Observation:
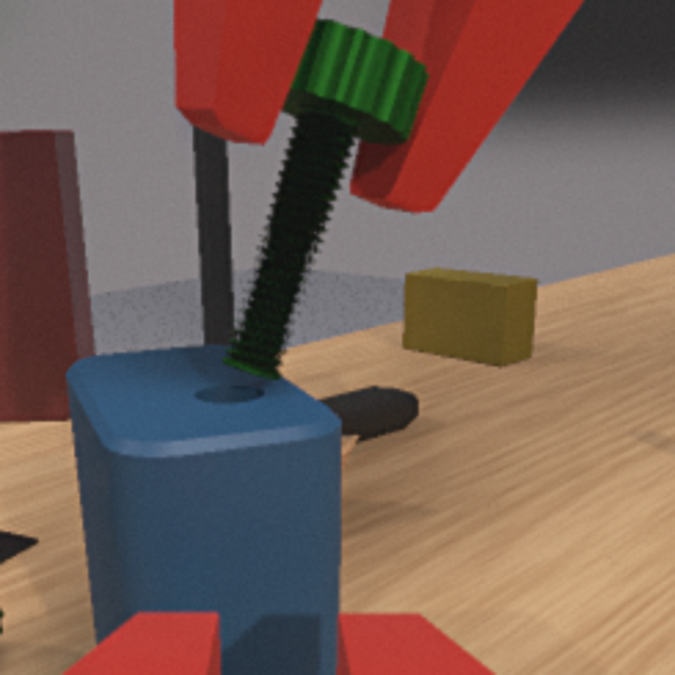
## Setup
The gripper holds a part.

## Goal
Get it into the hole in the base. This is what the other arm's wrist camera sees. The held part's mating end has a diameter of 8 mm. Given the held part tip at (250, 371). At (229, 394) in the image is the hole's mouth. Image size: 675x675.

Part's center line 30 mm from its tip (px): (326, 126)
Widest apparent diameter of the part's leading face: 62 px
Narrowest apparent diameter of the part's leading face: 5 px
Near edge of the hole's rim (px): (229, 403)
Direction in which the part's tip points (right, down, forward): [-0.30, 0.93, 0.21]
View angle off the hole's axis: 75°
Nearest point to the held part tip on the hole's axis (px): (228, 375)
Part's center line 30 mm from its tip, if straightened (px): (241, 108)
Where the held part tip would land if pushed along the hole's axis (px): (251, 389)

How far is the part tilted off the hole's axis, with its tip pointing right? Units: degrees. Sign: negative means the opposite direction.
-19

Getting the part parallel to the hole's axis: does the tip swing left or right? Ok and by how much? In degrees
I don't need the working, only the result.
Right, 19°

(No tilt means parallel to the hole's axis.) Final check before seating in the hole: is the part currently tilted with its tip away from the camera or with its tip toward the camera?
It is tilted with its tip 8° toward the camera.

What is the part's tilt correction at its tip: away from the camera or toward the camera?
The tip needs 8° away from the camera.
